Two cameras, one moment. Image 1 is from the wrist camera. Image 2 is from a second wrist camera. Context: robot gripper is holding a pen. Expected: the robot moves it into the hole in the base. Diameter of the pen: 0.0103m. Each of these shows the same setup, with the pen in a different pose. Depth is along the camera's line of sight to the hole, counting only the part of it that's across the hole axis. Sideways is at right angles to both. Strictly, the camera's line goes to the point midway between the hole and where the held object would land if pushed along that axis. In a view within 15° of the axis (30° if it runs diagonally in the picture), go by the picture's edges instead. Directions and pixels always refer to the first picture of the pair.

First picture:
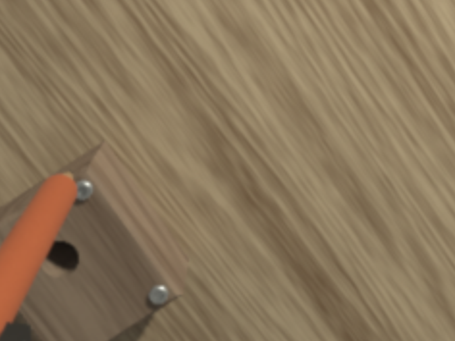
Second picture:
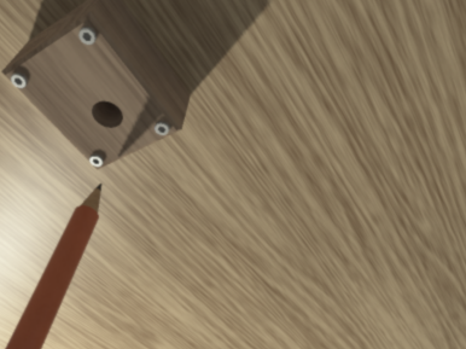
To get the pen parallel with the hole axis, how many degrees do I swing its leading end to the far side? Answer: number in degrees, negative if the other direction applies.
-3
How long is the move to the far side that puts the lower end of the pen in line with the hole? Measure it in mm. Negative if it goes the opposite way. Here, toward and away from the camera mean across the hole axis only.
+30.0
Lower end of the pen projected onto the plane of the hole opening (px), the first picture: (75, 164)

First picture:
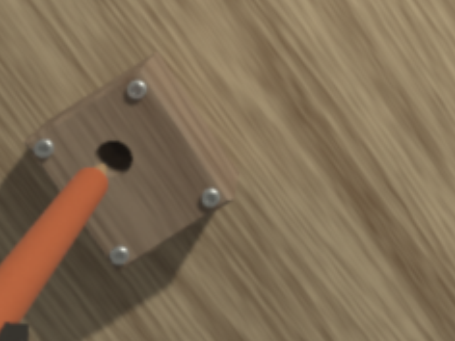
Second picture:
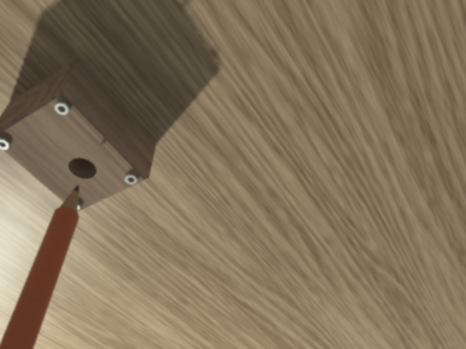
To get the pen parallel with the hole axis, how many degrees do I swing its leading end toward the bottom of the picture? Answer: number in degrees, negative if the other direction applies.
0
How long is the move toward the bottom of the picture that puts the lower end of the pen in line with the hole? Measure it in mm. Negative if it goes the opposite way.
+1.6
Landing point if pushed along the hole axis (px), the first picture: (113, 153)
